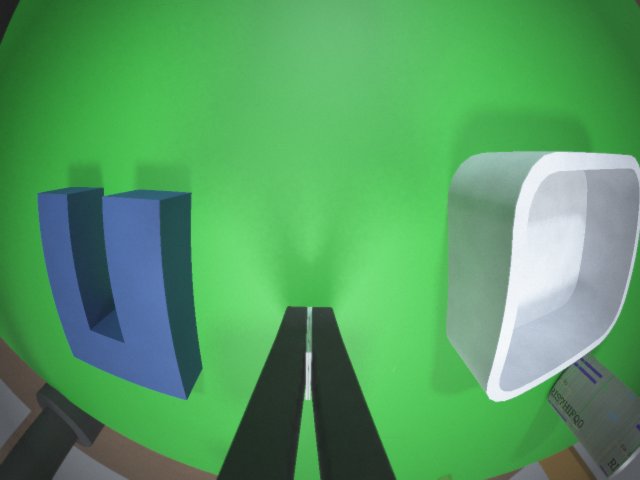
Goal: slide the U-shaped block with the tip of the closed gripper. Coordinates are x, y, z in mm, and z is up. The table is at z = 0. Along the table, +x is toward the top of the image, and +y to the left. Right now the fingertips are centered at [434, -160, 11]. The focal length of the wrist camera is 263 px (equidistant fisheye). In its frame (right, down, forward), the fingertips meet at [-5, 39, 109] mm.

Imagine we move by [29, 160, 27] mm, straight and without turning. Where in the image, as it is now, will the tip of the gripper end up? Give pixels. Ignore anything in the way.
[17, 275]

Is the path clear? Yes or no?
No
